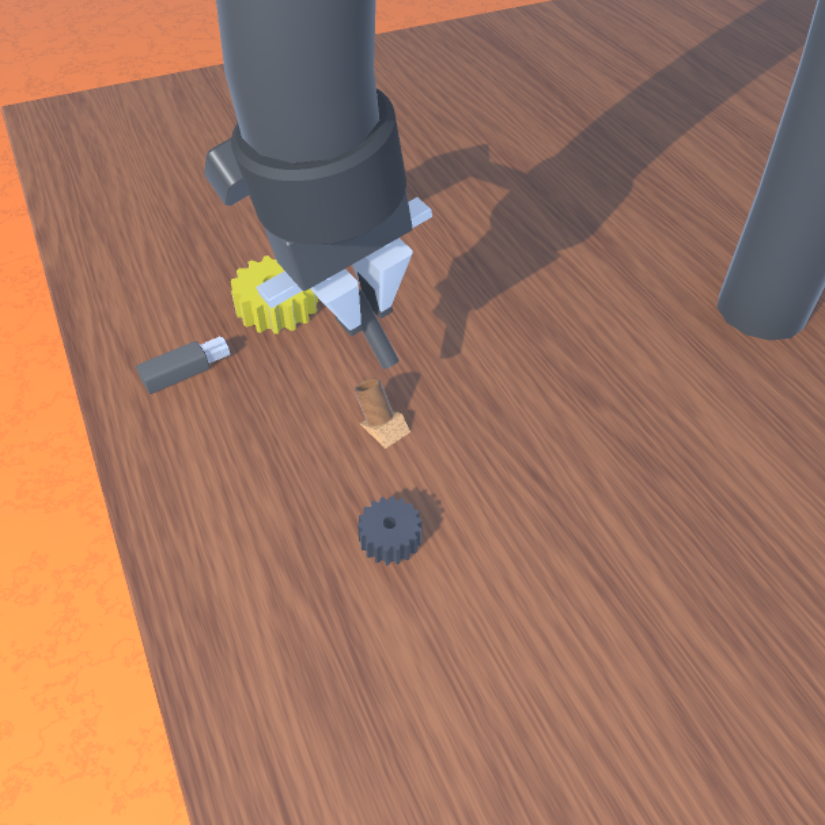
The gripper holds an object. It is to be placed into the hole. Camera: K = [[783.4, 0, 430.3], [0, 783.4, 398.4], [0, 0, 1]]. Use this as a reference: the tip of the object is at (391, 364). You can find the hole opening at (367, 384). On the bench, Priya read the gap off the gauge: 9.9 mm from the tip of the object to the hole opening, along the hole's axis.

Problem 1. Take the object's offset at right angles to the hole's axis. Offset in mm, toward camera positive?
9.1 mm

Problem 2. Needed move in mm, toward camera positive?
-9.1 mm

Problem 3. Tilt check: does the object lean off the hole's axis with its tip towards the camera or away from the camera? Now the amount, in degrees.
6.6° towards

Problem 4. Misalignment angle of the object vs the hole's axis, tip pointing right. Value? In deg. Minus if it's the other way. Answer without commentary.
7.2

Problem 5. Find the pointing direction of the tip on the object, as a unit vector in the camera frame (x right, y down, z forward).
[0.45, 0.84, 0.30]

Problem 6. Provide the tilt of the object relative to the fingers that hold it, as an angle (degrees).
38.5

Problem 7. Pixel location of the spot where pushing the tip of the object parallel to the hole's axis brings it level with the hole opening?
(396, 379)
